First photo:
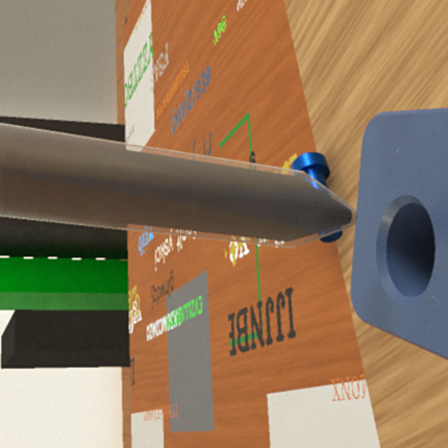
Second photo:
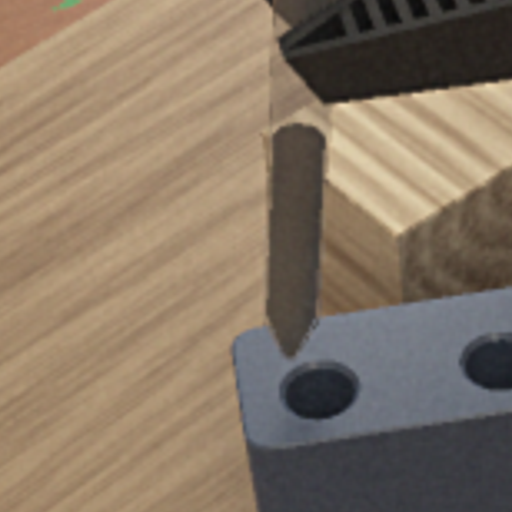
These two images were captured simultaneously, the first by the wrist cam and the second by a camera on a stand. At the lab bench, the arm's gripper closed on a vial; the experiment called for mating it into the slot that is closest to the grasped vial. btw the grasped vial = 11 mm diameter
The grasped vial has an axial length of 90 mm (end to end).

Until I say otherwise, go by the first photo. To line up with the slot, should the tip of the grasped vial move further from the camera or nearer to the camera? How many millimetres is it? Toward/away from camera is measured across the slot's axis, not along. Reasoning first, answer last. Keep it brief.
The first photo: leading end at (351,217), slot at (403,249)
The second photo: leading end at (289,356), slot at (319,389)
Let g be the gap along the axis, d the offset away from the first photo's camera, and s the offset downward in the first photo
s ≈ -4.5 mm
In the first photo it looks 7.4 mm out along the axis: 0.86 g + 0.52 d + 0.01 s = 7.4
In the second photo it looks -4.9 mm across the axis (right is positive): -0.99 d + 0.13 s = -4.9
Solving: g = 6.0 mm, d = 4.4 mm
=> 4.4 mm nearer
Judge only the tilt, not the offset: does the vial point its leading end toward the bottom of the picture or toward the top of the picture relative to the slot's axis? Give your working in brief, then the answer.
Leading end at (351,217)
30 mm back along its center line: (164,191)
If it were straight, that would be at (151,209)
The difference has a component of 16.7 px toward the top of the picture
At about 7.52 px/mm, that's 16.7 / 7.52 = 2.2 mm
Its tail end leans asin(2.2 / 30) = 4° that way, so its leading end points toward the bottom of the picture
=> Down
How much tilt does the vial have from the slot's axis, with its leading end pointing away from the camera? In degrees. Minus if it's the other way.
+9
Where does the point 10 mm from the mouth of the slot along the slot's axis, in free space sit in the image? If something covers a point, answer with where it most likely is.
(340,248)
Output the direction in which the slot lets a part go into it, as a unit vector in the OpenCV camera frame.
[0.96, 0.03, 0.28]
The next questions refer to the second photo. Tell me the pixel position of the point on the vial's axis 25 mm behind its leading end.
(293,252)
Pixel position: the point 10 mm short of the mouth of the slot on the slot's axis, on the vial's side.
(314,353)
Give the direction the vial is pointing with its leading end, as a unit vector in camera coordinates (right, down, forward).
[-0.03, 0.75, 0.66]
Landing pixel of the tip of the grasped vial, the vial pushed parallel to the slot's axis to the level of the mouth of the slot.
(292,378)
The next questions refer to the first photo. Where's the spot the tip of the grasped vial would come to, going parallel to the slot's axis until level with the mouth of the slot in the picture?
(389,218)
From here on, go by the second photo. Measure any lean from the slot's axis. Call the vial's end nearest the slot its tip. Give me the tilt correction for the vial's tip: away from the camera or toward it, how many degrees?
Away from the camera, 5°
